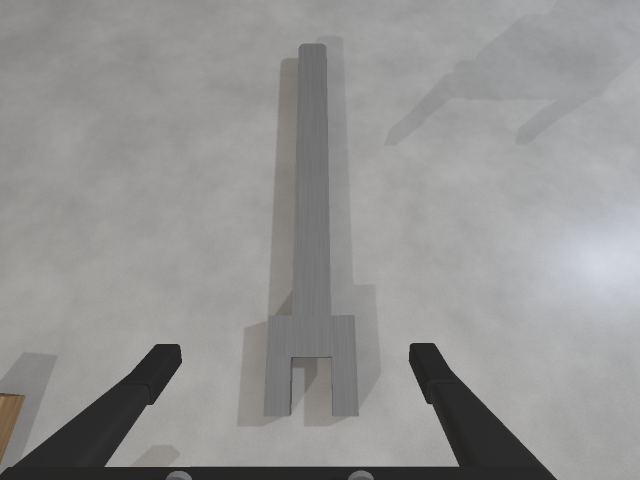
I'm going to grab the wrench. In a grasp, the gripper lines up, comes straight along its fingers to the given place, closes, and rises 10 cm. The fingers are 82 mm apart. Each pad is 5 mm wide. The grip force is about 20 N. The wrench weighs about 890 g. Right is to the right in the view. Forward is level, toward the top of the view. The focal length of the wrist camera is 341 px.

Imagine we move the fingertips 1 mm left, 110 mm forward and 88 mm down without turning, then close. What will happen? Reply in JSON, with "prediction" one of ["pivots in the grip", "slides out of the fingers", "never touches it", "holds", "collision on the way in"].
{"prediction": "holds"}

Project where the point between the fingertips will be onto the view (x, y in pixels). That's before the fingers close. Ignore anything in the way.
(307, 200)

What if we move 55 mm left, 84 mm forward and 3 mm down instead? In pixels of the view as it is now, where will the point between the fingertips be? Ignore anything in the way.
(180, 162)

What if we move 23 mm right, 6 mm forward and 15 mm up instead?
(362, 331)

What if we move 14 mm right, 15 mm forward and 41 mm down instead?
(331, 325)

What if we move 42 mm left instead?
(180, 353)

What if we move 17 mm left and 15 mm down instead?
(255, 355)

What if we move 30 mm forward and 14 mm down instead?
(299, 281)
